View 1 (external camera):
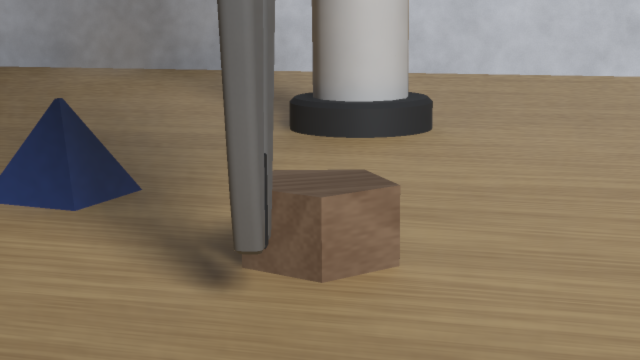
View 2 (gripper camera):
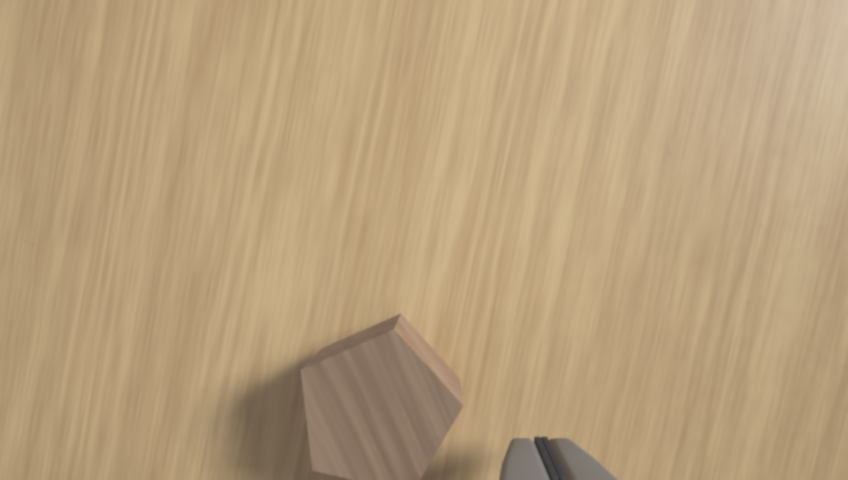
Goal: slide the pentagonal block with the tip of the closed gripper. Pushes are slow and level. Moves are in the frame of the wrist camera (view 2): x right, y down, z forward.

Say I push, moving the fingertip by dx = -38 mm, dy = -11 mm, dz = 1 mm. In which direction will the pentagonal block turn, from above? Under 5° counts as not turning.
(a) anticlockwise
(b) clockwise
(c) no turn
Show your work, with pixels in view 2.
The push goes from (540, 448) to (416, 412).
In view 2, it goes mostly left.
The center of mass is at (381, 398). Projected to the push's height, it's at (379, 403).
The push's line passes through the center of mass.
Pushing left, through the center of mass, slides it with almost no turn.
Answer: c

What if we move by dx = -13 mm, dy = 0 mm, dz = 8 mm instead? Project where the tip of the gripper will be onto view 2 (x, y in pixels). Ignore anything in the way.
(496, 438)
